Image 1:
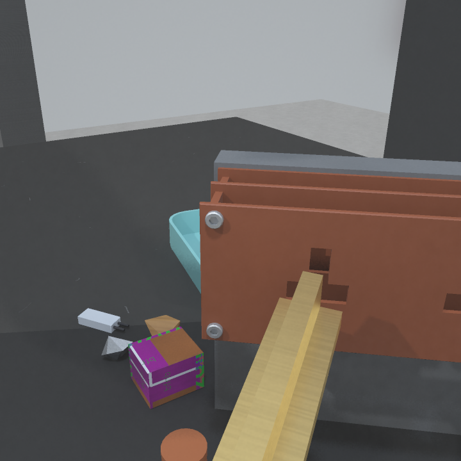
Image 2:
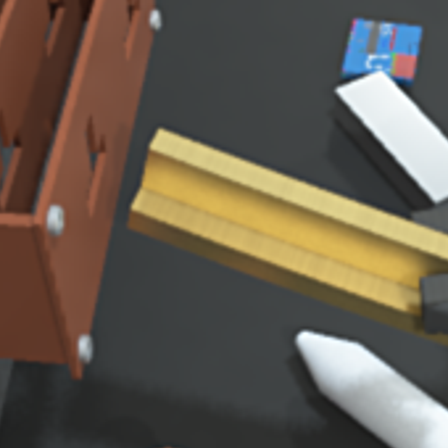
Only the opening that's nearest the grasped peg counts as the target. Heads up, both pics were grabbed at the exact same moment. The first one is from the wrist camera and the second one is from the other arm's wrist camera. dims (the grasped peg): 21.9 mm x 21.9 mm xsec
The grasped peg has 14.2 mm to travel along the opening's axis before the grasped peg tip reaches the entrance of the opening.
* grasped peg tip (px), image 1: (311, 297)
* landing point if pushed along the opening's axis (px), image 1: (310, 276)
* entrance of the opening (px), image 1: (318, 275)
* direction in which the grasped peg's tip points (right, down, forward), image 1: [0.34, -0.57, 0.75]
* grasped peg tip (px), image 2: (148, 167)
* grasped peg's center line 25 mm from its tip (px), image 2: (245, 204)

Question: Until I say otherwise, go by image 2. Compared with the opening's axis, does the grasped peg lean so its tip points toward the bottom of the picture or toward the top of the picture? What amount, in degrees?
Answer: 18° up

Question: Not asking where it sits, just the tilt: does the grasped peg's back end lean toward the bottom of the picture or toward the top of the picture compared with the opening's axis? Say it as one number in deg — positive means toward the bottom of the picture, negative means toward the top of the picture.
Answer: +18
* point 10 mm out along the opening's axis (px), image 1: (319, 290)

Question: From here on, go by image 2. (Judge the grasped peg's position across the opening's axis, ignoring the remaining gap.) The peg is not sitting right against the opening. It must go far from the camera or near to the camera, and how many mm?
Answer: Far from the camera, by 1.6 mm.

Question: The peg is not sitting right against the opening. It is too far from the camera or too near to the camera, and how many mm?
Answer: Too near to the camera, by 1.6 mm.
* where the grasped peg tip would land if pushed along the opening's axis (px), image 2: (91, 164)
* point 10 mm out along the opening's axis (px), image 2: (133, 157)
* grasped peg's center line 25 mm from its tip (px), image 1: (292, 353)
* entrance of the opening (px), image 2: (93, 154)

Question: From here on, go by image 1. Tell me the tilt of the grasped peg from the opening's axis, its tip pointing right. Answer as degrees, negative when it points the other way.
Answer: +14
